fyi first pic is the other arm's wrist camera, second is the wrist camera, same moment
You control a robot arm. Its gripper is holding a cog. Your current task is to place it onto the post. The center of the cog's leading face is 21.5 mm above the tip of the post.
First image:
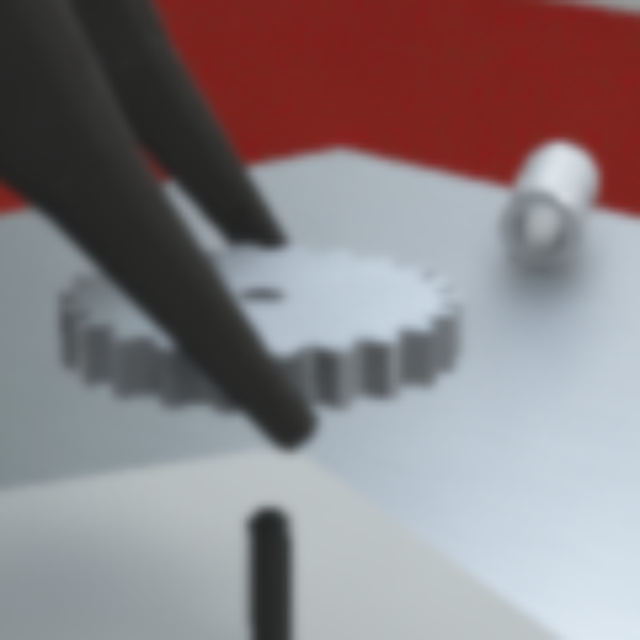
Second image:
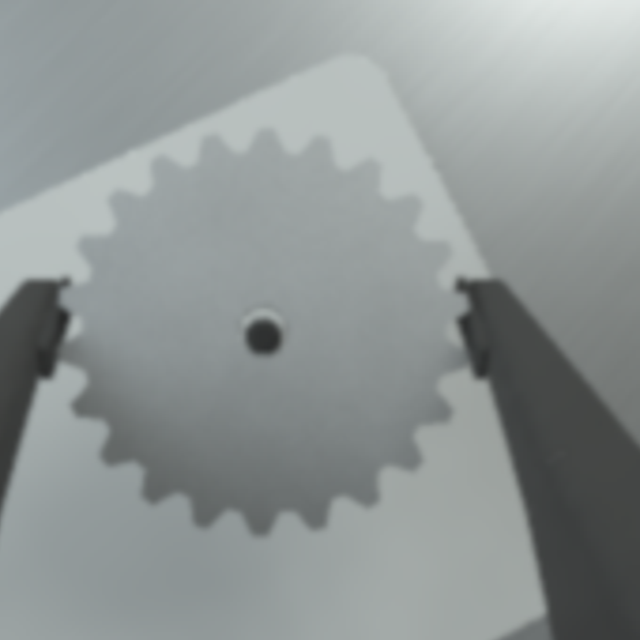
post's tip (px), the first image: (268, 510)
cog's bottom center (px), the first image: (264, 352)
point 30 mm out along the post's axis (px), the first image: (263, 287)
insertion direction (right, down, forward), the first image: [-0.06, 0.92, 0.39]
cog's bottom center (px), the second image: (263, 333)
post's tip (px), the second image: (263, 336)
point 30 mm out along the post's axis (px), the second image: (263, 329)
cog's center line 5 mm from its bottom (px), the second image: (263, 331)
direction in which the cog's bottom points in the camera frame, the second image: [0.00, 0.24, 0.97]
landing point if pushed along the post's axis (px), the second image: (263, 337)
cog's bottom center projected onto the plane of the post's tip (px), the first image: (267, 510)

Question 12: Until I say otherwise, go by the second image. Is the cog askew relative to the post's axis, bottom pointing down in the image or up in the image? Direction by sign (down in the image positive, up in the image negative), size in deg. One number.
0
